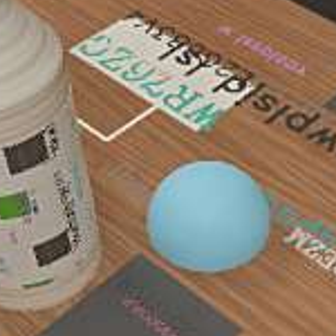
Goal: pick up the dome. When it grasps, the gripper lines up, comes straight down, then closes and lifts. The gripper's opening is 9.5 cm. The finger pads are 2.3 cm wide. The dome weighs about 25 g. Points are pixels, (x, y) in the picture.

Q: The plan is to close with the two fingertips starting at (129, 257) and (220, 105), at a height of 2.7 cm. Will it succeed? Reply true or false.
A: false
